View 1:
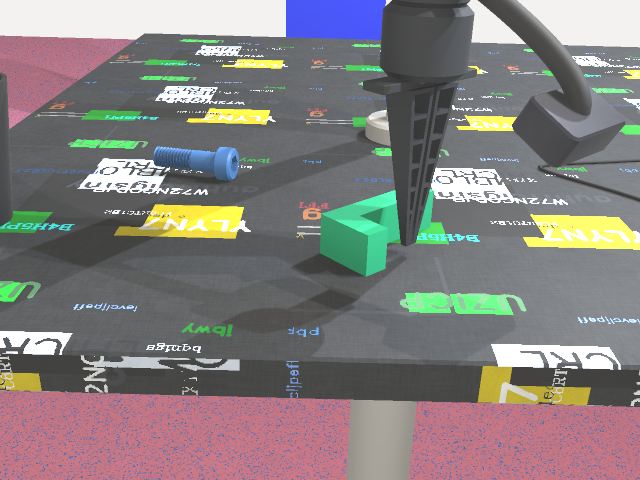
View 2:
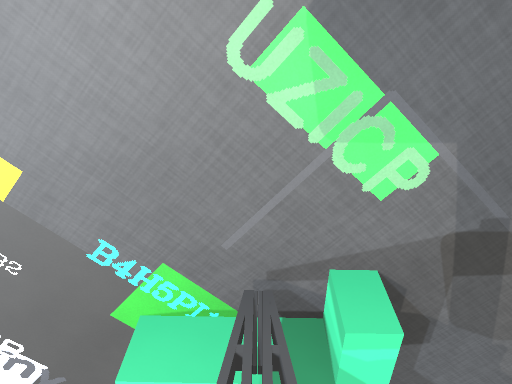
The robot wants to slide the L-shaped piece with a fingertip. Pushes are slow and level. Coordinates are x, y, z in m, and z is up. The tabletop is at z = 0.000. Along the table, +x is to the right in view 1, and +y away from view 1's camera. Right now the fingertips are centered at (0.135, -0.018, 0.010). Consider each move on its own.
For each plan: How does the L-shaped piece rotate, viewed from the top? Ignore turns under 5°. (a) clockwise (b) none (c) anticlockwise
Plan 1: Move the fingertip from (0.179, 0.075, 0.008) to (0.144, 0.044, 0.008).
b
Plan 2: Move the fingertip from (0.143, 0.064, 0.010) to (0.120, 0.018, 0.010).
a
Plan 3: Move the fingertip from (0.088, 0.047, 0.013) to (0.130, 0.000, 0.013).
a
